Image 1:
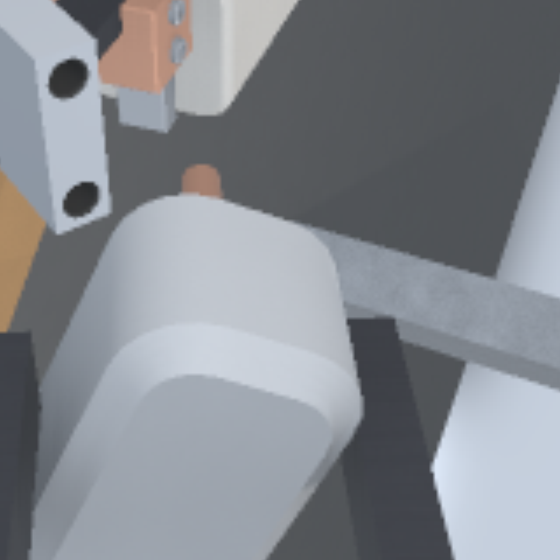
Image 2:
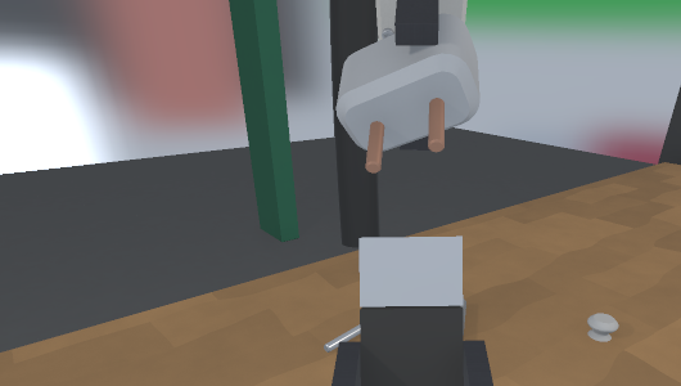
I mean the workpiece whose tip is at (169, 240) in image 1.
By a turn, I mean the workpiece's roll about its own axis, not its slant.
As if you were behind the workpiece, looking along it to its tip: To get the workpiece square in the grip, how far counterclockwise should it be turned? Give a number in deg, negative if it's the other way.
24
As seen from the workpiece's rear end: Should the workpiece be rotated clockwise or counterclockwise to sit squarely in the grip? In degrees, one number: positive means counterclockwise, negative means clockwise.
24
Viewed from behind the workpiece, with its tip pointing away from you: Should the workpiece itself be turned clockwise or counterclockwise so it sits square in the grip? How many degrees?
Counterclockwise, 24°
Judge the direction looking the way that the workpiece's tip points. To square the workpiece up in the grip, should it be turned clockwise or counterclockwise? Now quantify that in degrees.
Counterclockwise, 24°
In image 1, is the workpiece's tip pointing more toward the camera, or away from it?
Away
